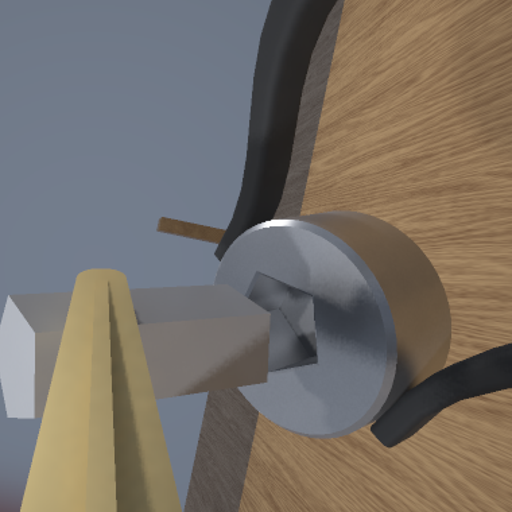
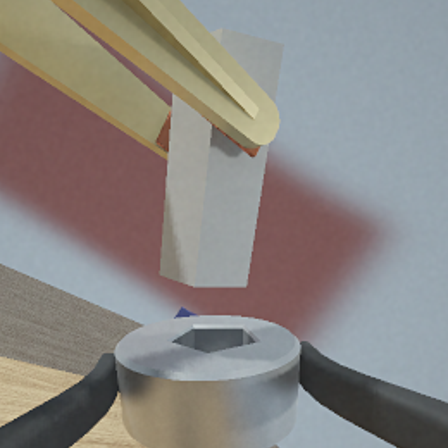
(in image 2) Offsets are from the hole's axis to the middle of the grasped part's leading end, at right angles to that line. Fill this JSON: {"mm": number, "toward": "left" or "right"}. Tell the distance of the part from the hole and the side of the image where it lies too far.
{"mm": 3, "toward": "left"}
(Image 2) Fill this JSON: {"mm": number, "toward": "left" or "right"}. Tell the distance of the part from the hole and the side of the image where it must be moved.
{"mm": 3, "toward": "right"}
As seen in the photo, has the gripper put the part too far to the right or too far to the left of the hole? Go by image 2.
It has put it too far to the left.
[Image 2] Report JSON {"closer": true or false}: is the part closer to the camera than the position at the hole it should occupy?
{"closer": true}
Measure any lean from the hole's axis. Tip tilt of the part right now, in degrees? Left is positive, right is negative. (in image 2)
+8°
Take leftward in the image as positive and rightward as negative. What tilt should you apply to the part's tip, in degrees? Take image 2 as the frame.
-8°
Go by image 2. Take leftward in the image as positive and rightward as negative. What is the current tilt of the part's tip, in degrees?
8°
